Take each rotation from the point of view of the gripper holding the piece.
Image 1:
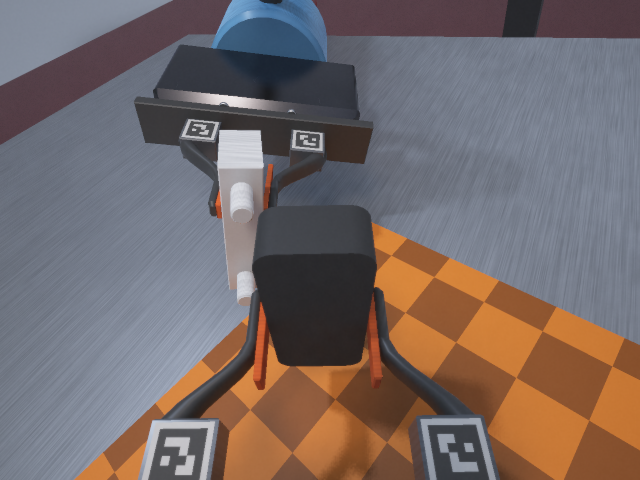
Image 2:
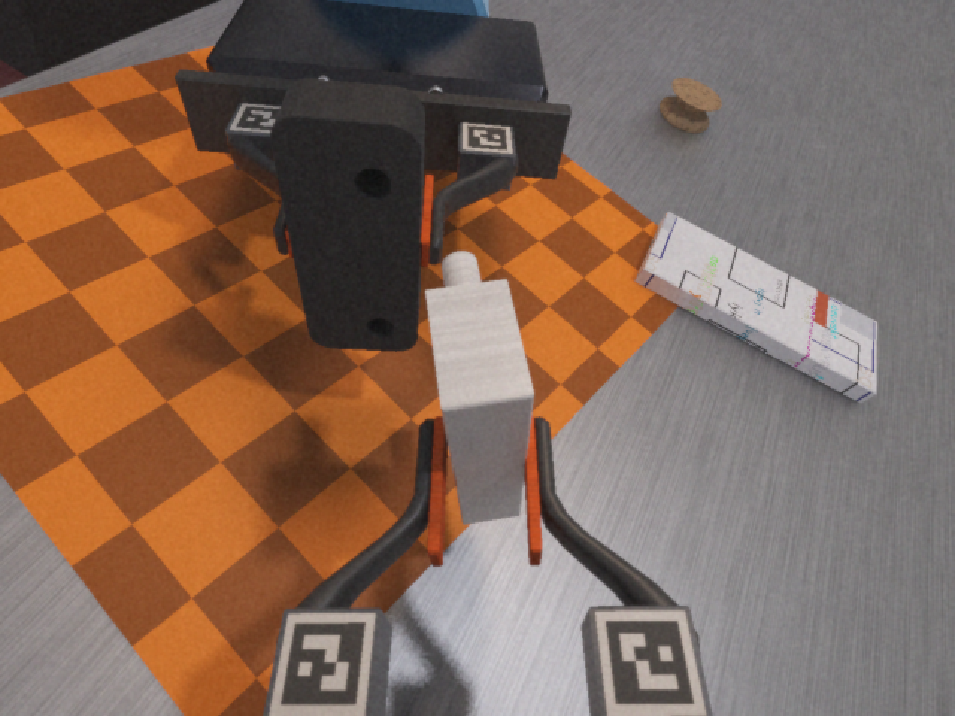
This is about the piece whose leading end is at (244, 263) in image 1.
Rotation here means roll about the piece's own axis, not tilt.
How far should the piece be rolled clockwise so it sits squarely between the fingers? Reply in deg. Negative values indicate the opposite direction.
-0.4
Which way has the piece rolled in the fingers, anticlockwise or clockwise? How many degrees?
Clockwise, 0.4°
